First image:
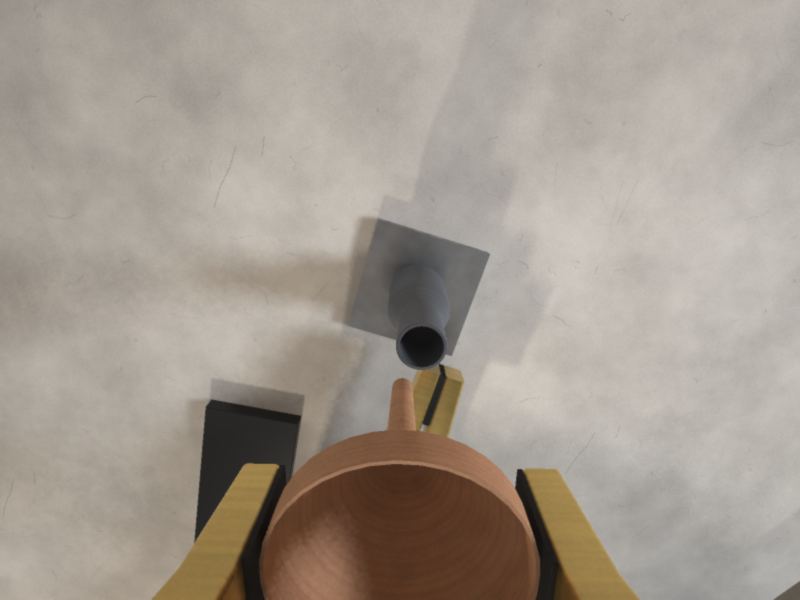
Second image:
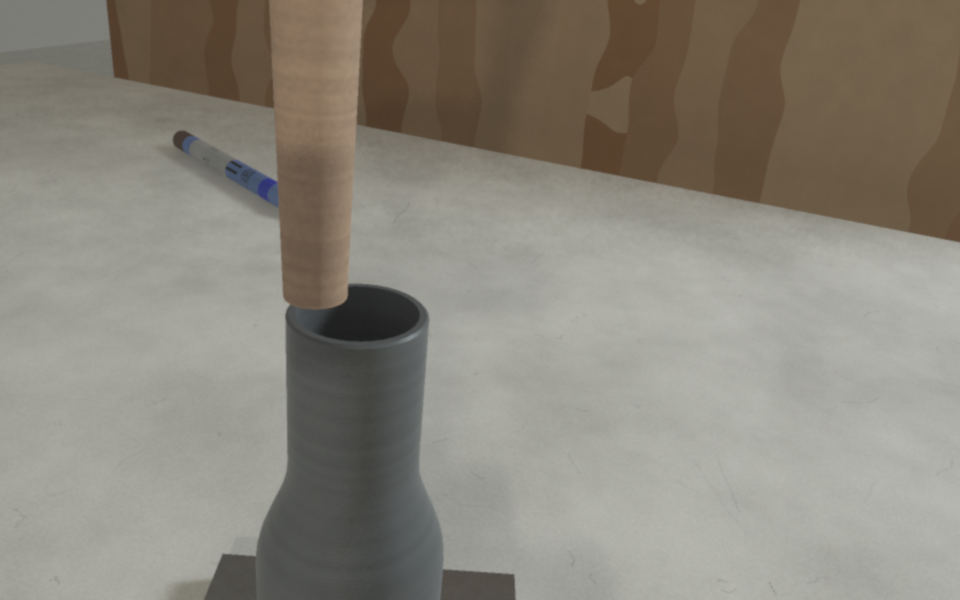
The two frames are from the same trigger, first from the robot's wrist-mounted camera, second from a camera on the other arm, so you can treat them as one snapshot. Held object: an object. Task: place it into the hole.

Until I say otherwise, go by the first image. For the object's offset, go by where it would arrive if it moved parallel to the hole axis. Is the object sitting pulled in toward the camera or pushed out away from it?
Pushed out away from the camera, 12.7 mm.
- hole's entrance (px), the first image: (421, 347)
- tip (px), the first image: (402, 387)
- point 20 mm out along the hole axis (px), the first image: (423, 369)
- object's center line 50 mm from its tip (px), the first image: (400, 474)
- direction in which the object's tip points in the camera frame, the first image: [0.01, -0.29, 0.96]
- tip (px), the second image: (315, 295)
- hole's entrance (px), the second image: (358, 312)
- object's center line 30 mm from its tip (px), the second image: (316, 47)
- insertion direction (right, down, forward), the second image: [-0.09, 0.90, 0.43]
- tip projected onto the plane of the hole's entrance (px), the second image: (315, 360)
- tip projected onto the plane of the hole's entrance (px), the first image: (402, 376)
